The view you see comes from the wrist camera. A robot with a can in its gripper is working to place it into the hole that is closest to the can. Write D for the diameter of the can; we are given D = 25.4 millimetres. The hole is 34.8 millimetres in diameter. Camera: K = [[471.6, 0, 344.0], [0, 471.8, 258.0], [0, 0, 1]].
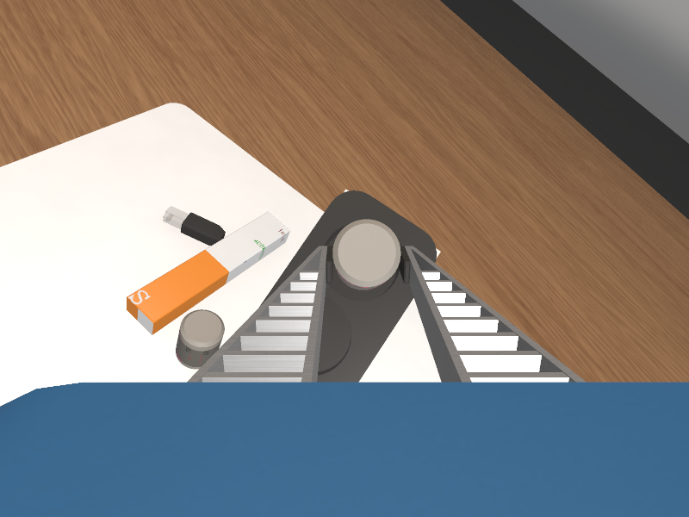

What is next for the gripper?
It's lined up and straight, so push it straight in.
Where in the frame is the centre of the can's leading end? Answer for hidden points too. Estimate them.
[363, 261]
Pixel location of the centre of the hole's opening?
[360, 261]
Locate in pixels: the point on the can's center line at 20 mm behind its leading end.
[365, 256]
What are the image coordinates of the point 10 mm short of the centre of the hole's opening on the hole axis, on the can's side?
[361, 258]
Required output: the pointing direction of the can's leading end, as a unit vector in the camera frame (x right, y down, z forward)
[0.00, 0.11, 0.99]
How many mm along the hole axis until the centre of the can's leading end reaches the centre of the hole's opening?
Hard to tell when looking along the axis: about 0 to 13 mm. A side view would settle it.
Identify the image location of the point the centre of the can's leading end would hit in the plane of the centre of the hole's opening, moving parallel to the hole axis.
[363, 261]
